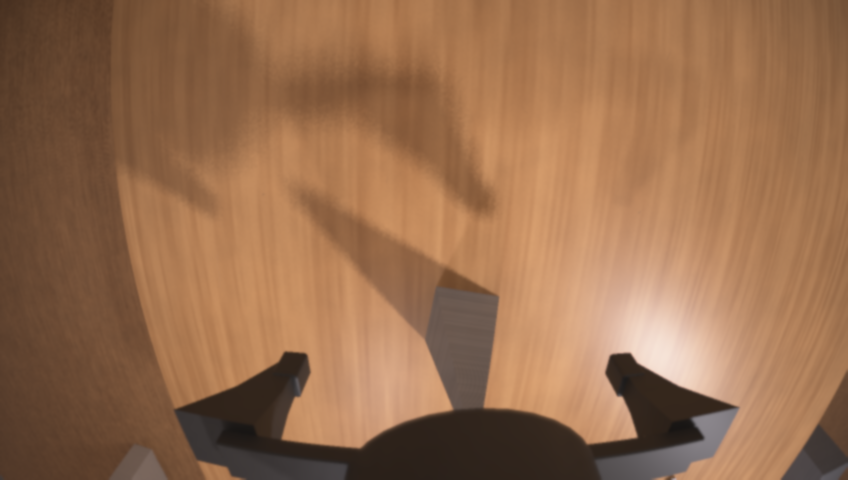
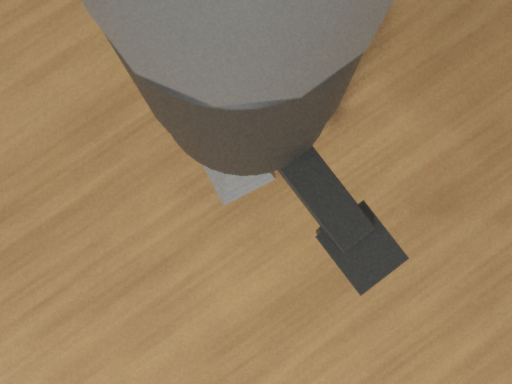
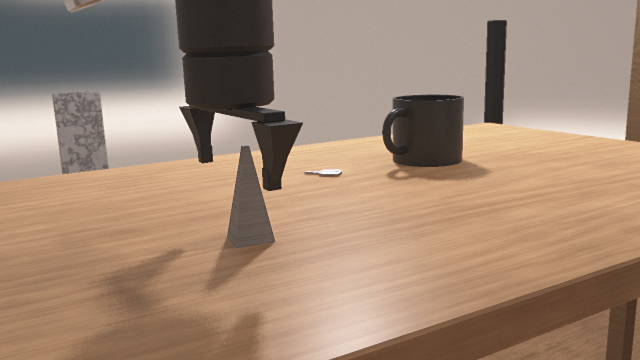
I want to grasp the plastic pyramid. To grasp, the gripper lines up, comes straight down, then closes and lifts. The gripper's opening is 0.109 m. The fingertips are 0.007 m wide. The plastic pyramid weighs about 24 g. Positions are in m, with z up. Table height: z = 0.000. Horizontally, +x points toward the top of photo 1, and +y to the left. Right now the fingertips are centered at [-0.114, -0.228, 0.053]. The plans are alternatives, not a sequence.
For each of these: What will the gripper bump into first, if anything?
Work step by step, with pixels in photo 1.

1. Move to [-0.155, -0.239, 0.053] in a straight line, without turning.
Path of the gripper's tip: [461, 369] to [483, 447]
Height above the table: 0.053 m to 0.053 m
Nothing is in the way.
Answer: Nothing

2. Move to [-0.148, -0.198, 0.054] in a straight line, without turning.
Path of the gripper's tip: [461, 369] to [381, 434]
Height above the table: 0.053 m to 0.054 m
Nothing is in the way.
Answer: Nothing

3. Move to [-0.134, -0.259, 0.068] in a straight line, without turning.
Path of the gripper's tip: [461, 369] to [545, 436]
Height above the table: 0.053 m to 0.068 m
Nothing is in the way.
Answer: Nothing
